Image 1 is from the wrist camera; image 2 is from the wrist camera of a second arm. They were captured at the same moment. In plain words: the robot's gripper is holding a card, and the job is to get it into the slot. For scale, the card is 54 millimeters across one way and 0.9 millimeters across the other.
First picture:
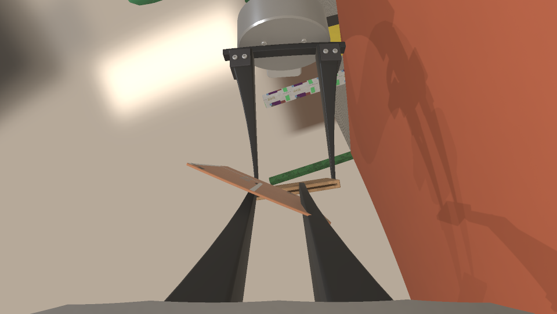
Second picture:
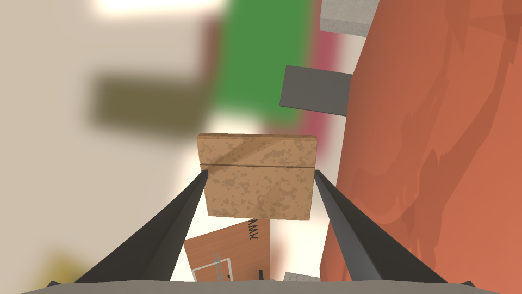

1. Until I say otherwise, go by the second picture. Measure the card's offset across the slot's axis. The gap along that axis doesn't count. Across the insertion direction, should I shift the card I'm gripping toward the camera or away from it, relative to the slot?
I should shift it away from the camera.
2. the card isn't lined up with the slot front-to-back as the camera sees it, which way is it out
forward, toward the camera
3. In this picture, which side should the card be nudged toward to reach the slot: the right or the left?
It should be nudged toward the right.
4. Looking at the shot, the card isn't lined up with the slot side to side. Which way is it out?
Left
